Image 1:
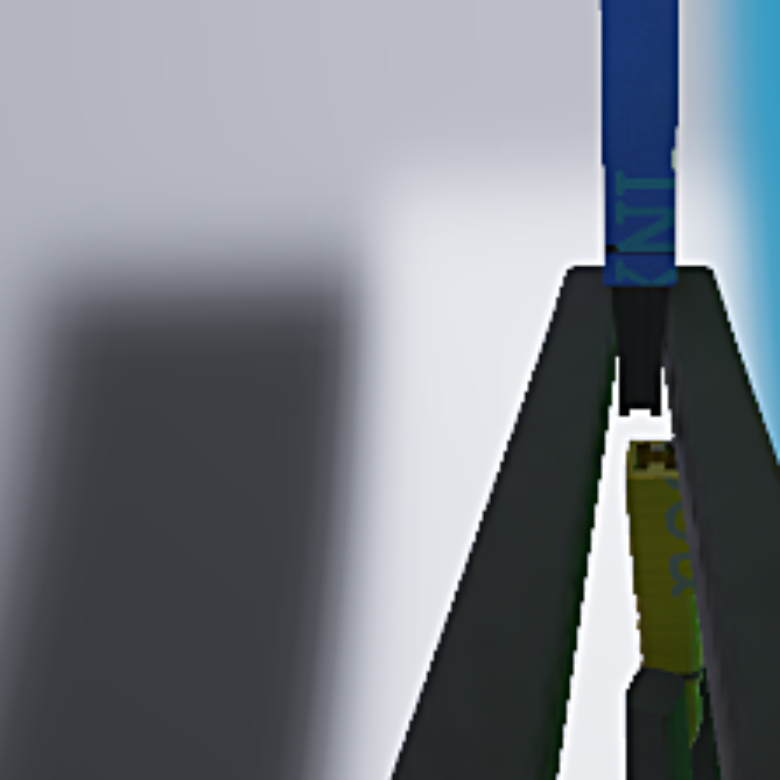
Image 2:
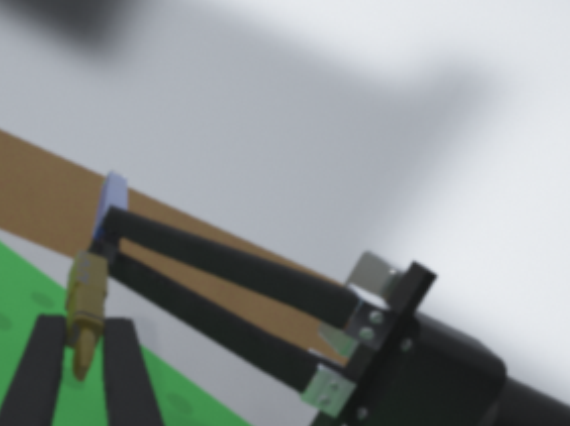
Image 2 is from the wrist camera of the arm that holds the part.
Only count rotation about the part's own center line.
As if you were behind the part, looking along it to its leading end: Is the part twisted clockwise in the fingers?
yes

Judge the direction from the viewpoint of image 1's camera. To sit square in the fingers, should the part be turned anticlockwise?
no

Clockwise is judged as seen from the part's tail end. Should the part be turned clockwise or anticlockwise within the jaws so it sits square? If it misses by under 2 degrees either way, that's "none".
anticlockwise
